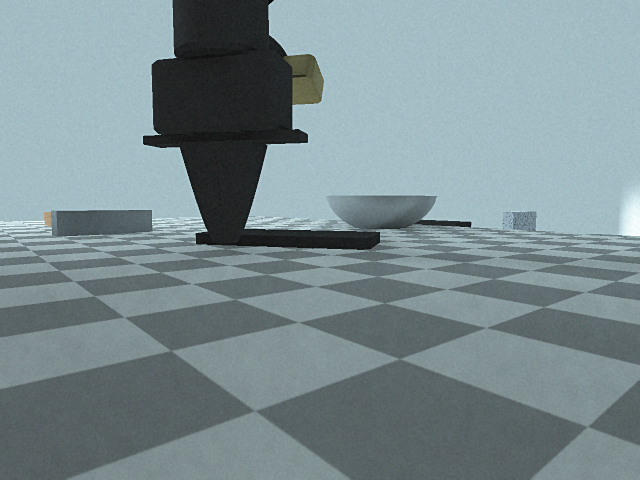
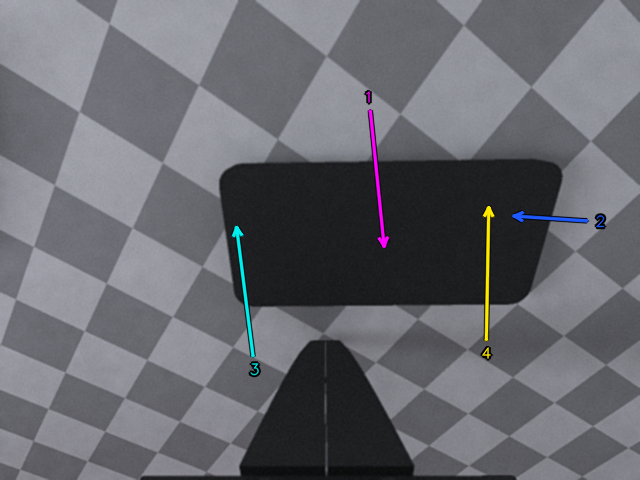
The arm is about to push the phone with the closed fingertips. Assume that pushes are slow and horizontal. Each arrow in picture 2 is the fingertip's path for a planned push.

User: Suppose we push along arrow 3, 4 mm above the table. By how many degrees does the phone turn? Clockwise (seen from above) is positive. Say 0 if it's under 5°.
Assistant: 24
